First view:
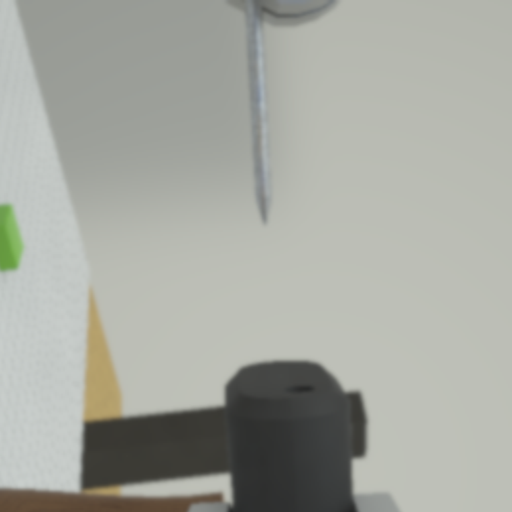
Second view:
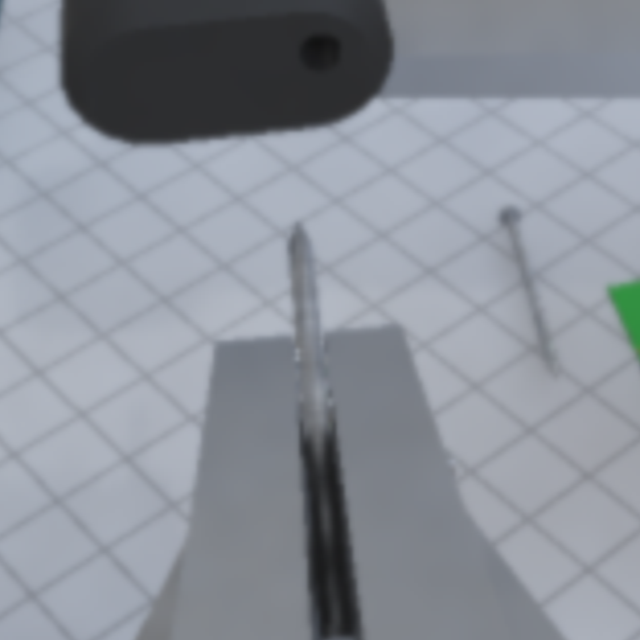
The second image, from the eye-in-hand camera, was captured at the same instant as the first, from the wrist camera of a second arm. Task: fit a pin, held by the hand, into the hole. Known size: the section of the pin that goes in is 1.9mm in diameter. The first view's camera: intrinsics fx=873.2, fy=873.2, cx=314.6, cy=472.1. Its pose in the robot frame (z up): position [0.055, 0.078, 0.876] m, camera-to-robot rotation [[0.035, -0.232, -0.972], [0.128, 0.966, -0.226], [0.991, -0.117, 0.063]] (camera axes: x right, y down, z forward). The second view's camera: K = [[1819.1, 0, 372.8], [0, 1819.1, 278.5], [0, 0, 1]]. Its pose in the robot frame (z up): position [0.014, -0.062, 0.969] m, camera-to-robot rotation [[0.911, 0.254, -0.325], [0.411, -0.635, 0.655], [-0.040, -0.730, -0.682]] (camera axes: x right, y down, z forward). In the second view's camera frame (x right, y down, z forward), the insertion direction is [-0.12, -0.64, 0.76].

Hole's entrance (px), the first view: [299, 389]
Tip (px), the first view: [265, 225]
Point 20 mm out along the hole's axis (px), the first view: [290, 210]
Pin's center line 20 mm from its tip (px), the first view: [254, 32]
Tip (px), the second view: [297, 223]
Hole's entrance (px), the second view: [321, 52]
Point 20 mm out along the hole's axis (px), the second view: [346, 202]
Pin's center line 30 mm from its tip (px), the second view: [326, 520]
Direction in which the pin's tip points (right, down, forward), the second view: [-0.09, -0.64, 0.77]
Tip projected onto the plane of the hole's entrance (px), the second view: [279, 84]
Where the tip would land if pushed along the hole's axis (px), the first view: [275, 384]
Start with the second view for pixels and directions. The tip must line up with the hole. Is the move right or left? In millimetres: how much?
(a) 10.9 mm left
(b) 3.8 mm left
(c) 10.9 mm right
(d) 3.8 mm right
d
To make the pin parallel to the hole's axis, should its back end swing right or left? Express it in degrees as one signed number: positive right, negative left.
1
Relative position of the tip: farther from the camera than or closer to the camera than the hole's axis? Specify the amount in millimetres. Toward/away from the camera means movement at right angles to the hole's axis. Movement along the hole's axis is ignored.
Farther, 2.5 mm
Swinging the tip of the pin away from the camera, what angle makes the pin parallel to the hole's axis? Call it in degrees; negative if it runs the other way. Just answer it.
-1
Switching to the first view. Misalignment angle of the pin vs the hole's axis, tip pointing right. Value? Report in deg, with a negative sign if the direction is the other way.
0
